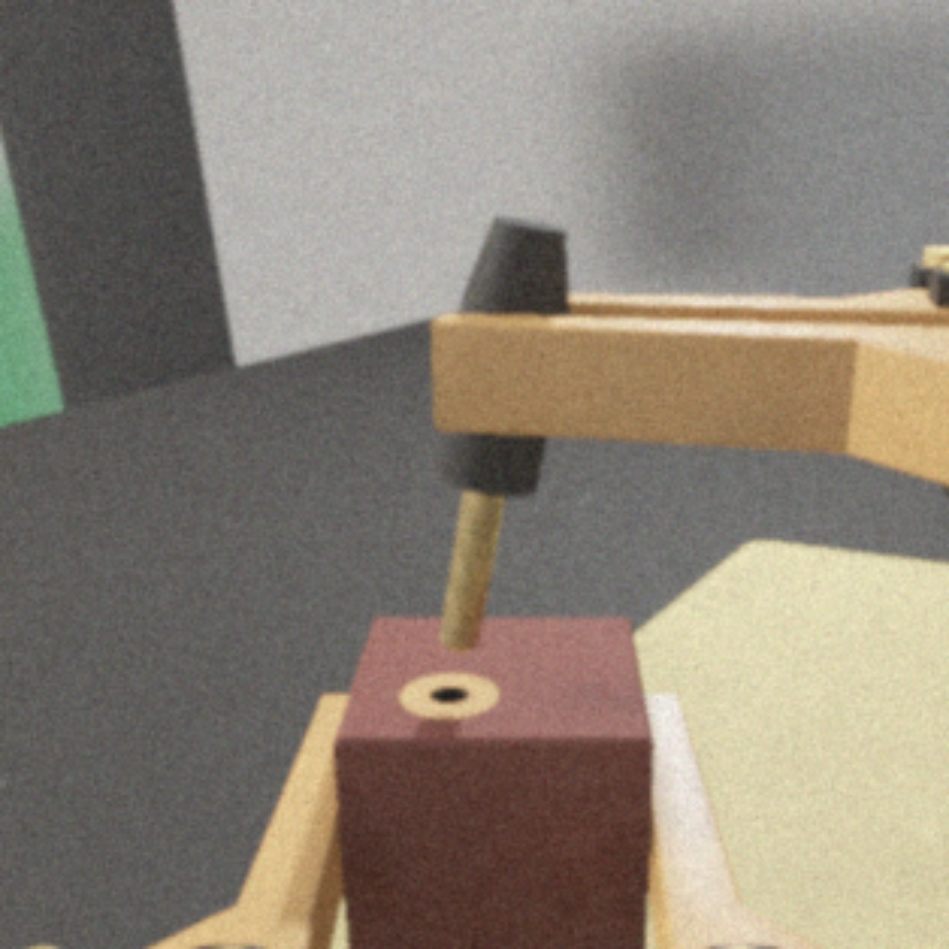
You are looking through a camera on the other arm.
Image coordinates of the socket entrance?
(449, 695)
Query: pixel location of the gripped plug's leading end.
(458, 645)
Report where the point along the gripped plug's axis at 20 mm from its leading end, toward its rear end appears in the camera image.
(490, 459)
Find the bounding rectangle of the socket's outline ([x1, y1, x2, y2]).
[428, 686, 470, 704]
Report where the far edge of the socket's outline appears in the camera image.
(449, 686)
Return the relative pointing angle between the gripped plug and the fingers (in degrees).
80 degrees
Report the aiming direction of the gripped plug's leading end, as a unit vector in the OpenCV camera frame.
[-0.18, 0.90, 0.40]
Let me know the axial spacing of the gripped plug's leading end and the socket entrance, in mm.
4.8 mm
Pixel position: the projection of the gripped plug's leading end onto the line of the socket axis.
(448, 652)
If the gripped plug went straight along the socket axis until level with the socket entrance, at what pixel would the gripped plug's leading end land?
(459, 688)
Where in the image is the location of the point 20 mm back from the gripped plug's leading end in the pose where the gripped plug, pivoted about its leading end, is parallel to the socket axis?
(453, 453)
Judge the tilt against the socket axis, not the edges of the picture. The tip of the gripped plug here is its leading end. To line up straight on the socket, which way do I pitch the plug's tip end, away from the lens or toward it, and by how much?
Toward the lens, 3°
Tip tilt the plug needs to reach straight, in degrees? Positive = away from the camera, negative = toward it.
-3°
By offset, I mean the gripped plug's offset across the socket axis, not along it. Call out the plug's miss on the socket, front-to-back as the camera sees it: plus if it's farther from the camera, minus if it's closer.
+1.4 mm
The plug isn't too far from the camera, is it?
Yes, it is.
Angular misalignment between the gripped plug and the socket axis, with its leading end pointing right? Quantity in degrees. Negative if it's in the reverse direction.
-10
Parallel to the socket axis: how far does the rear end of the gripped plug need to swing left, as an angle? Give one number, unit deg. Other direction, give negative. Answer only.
10
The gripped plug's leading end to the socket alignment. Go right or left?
Left
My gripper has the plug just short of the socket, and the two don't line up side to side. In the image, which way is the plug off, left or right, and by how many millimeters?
Right, 1.1 mm
